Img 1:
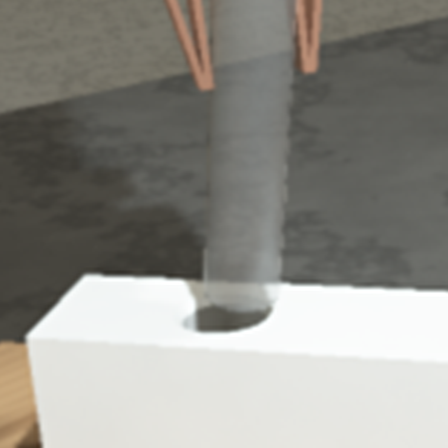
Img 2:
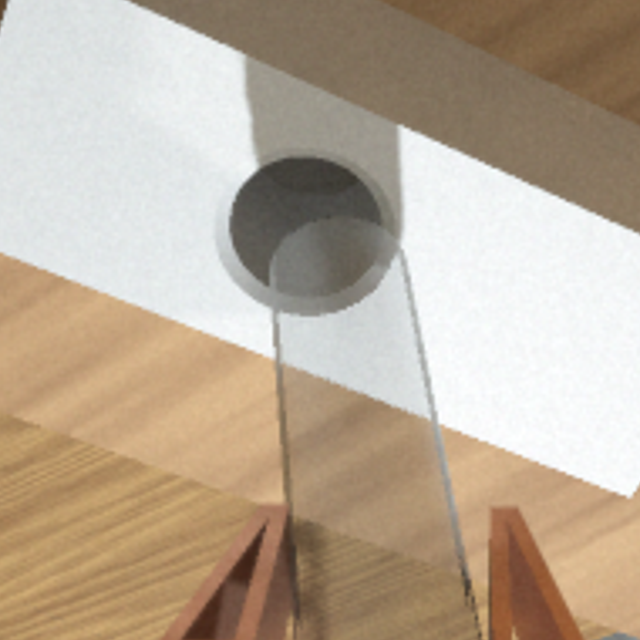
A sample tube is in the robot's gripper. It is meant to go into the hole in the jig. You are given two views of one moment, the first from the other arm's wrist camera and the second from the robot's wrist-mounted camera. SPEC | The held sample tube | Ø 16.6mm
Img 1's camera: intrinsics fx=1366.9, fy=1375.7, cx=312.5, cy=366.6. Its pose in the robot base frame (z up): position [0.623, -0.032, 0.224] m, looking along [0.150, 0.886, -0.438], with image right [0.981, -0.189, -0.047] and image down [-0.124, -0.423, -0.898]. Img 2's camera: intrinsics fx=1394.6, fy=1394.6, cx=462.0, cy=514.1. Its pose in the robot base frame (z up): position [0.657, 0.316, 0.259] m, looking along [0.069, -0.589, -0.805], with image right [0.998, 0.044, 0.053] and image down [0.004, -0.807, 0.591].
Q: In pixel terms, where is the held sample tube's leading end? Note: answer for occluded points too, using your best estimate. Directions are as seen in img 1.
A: [241, 295]
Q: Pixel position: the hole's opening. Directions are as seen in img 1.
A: [223, 313]
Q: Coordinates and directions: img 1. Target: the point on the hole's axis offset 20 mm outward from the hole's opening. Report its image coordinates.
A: [216, 227]
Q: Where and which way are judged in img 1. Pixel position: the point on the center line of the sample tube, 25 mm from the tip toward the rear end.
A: [245, 190]
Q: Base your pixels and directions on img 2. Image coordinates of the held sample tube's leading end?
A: [338, 271]
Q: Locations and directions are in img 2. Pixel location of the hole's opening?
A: [305, 235]
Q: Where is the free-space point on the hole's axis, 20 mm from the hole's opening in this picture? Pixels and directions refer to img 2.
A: [298, 314]
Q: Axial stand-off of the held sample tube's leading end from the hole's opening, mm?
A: 4.7 mm
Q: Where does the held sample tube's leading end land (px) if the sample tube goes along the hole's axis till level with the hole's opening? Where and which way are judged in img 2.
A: [339, 254]
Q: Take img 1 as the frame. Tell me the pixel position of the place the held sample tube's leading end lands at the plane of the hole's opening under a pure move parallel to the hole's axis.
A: [242, 315]
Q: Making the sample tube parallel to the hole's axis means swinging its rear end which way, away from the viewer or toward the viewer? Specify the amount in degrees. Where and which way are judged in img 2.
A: 7° toward
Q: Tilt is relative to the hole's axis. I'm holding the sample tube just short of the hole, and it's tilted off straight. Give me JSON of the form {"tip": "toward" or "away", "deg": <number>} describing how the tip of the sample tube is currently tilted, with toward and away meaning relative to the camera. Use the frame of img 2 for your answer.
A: {"tip": "toward", "deg": 7}
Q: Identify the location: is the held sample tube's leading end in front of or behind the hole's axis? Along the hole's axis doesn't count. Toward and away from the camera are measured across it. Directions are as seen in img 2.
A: Behind
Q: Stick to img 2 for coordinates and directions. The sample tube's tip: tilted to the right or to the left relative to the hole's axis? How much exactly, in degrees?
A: 6° left
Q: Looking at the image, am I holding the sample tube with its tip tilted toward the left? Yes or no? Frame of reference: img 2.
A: Yes
